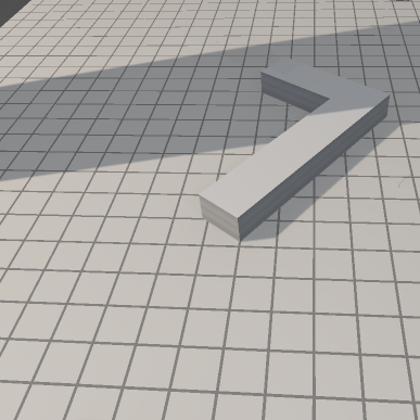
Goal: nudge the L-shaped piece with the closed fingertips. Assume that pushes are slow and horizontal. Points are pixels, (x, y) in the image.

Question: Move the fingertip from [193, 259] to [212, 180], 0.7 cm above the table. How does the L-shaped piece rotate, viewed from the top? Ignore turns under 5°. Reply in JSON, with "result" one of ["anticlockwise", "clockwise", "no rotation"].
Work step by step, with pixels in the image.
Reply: In the image, it goes mostly up.
The center of mass is at [305, 129].
The push's line passes left of the center of mass.
Pushing up, left of the center of mass, turns it clockwise.
Answer: {"result": "clockwise"}
